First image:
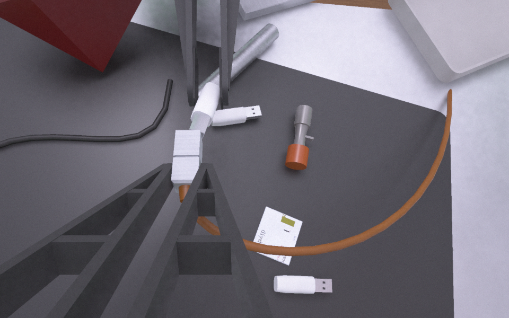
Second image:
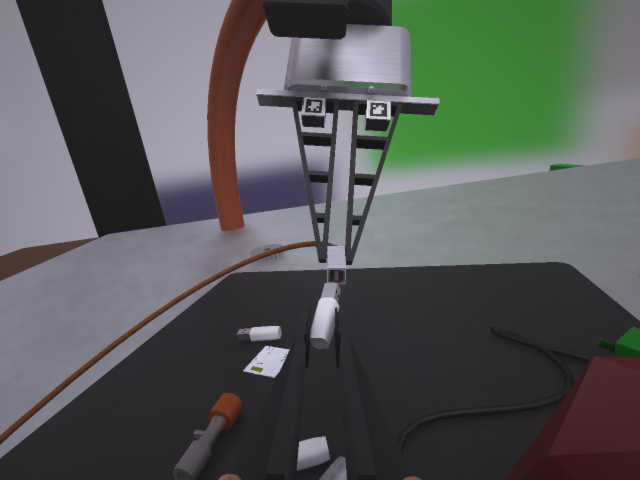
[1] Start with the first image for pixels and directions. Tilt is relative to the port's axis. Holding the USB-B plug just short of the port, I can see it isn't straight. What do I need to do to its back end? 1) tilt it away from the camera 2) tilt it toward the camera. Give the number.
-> 2
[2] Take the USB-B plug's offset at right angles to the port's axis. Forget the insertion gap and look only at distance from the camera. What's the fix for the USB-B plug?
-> Move it toward the camera.
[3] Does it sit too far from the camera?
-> Yes.
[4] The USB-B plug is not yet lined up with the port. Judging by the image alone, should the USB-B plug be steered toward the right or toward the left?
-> Toward the left
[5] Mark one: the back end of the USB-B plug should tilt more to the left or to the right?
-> left
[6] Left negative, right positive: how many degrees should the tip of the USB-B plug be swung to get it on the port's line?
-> 13°
